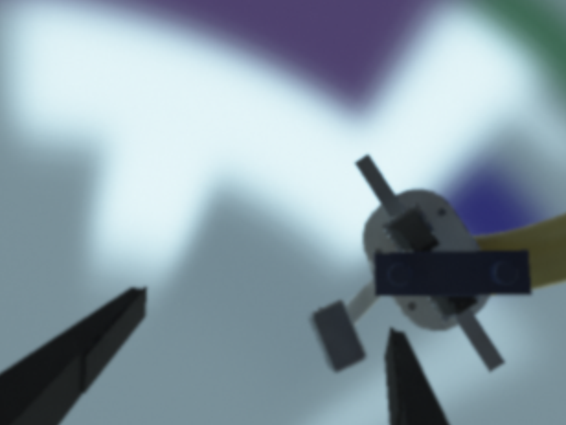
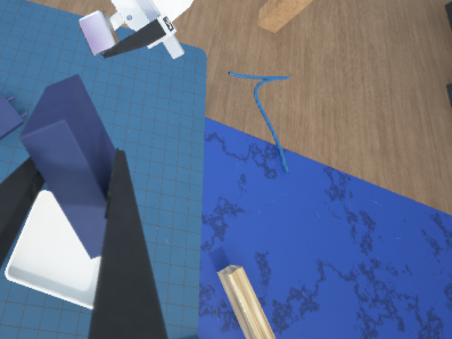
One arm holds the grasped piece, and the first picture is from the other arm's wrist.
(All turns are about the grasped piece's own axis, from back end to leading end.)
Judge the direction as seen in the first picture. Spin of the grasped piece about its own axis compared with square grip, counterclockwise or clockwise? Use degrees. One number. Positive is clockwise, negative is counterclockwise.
31

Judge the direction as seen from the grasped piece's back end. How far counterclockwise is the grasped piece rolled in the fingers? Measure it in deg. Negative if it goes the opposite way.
31

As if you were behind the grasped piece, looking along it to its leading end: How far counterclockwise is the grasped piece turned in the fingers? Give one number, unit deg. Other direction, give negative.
31
